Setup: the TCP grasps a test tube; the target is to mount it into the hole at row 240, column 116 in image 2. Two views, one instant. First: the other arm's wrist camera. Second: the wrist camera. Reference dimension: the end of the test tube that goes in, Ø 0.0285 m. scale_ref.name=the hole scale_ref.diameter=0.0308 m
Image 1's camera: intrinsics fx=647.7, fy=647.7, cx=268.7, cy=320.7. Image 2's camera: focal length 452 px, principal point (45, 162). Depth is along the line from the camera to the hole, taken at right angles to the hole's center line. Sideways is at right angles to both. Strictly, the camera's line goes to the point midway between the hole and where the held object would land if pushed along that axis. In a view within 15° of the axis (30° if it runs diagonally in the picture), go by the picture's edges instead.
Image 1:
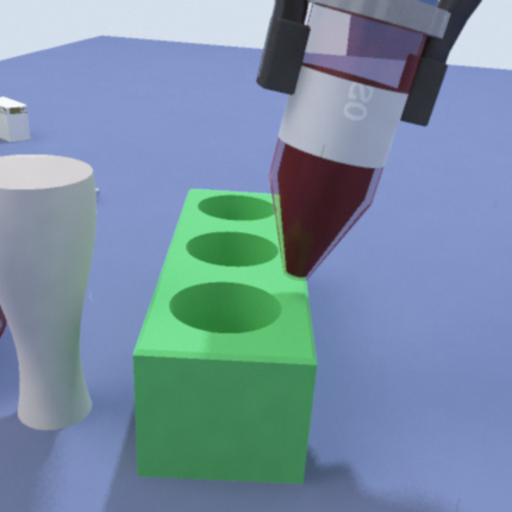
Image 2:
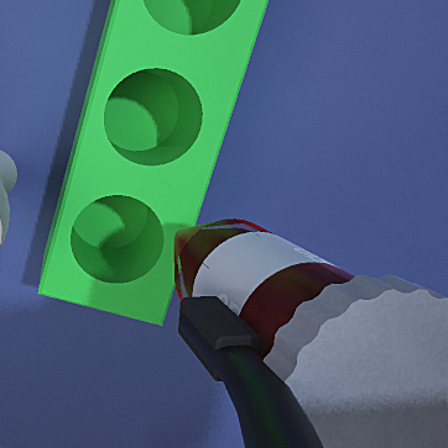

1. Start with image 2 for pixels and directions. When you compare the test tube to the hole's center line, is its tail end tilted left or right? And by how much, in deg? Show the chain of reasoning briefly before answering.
Tip at (184, 238)
50 mm back along its center line: (288, 319)
If it were straight, that would be at (244, 321)
The difference has a component of 41.0 px right
At about 5.02 px/mm, that's 41.0 / 5.02 = 8.2 mm
Its tail end leans asin(8.2 / 50) = 9° that way, so its tip points left
=> Right, 9°
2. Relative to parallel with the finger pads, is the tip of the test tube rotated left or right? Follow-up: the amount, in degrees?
0°
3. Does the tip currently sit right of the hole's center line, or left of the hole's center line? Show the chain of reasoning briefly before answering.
Tip at (184, 238), hole at (116, 240)
Gap along the axis ≈ 6.6 mm
Pushed straight in, it lands at (179, 231)
Its miss has a component of 60.0 px right
Scale that way ≈ 3.06 px/mm
Offset = 60.0 / 3.06 = 19.6 mm
=> Right
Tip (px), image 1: (295, 275)
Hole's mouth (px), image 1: (225, 305)
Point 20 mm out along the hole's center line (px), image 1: (228, 237)
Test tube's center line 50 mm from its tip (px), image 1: (347, 94)
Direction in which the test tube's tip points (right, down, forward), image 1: [-0.24, 0.87, 0.42]
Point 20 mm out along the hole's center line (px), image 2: (123, 263)
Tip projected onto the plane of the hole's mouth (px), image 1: (293, 296)
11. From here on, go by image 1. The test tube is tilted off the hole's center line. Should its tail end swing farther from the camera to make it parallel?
No
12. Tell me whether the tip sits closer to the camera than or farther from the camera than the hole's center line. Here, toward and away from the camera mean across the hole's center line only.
Farther
